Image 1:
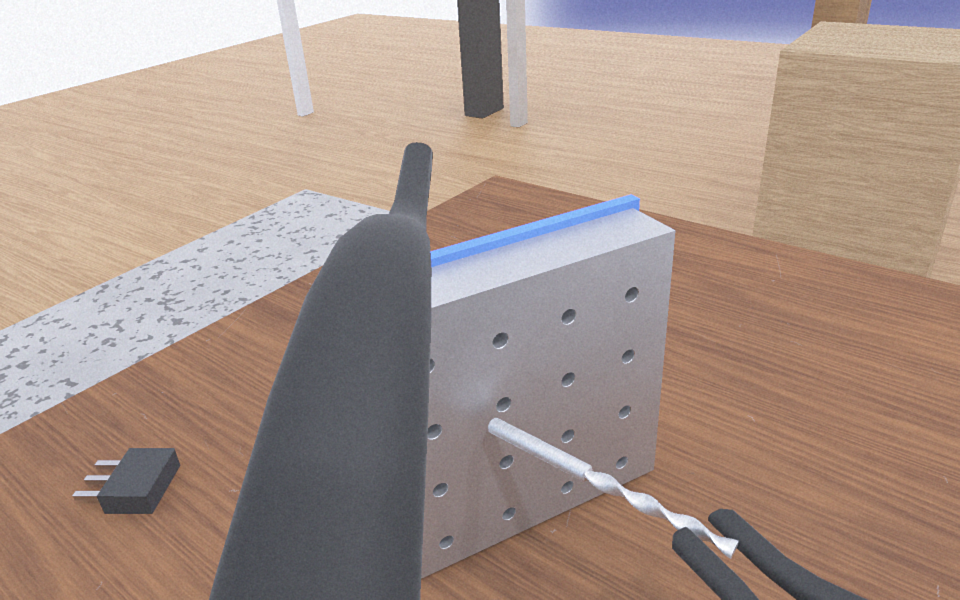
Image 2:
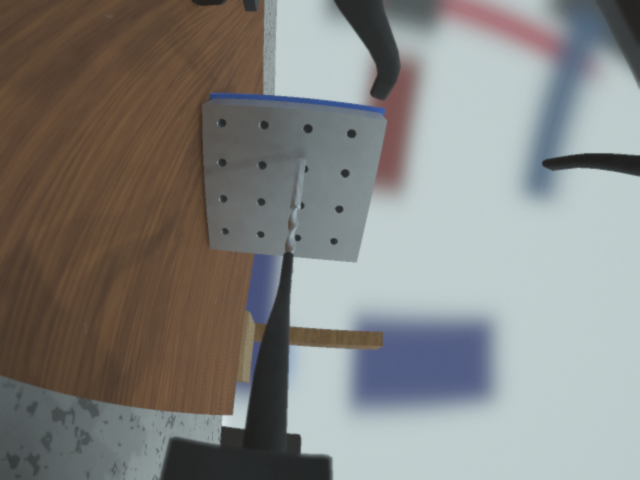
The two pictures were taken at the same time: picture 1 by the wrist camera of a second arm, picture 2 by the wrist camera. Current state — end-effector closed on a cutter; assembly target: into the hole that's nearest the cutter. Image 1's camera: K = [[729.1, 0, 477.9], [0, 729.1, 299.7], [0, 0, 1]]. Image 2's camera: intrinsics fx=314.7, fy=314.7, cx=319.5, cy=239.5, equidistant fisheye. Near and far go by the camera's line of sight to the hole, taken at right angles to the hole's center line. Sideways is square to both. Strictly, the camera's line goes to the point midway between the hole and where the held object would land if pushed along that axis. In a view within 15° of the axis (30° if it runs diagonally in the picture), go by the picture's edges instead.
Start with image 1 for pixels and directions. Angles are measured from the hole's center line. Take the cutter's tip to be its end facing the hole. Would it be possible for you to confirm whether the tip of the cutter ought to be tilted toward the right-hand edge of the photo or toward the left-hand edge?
It ought to be tilted toward the right-hand edge.
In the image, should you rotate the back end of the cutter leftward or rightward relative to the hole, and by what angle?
Leftward, 19°
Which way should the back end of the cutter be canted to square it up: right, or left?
It should be canted left.
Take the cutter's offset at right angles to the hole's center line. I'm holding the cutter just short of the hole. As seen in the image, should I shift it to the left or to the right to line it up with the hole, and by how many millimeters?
To the right, 6 mm
